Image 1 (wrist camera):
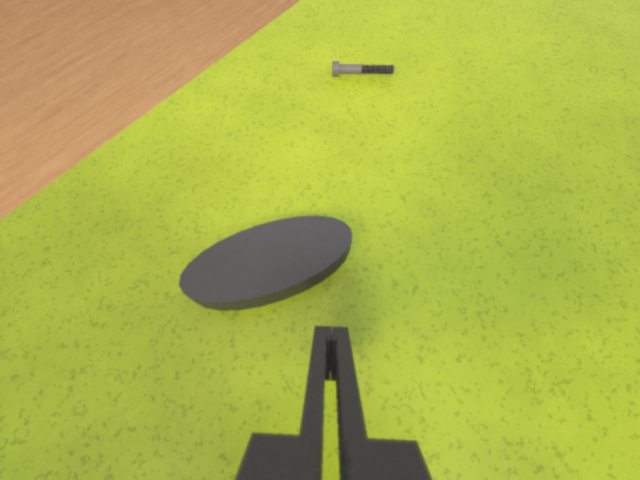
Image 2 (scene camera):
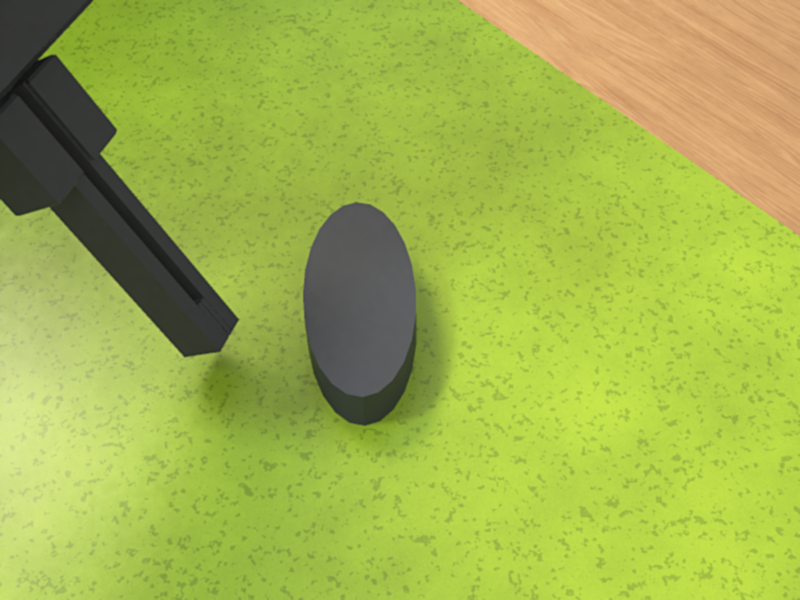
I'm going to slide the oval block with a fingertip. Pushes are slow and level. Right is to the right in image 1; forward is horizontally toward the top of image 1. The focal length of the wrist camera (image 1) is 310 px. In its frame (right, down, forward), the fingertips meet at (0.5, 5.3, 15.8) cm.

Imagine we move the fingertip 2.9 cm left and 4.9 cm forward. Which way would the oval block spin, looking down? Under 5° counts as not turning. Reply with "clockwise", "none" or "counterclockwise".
counterclockwise
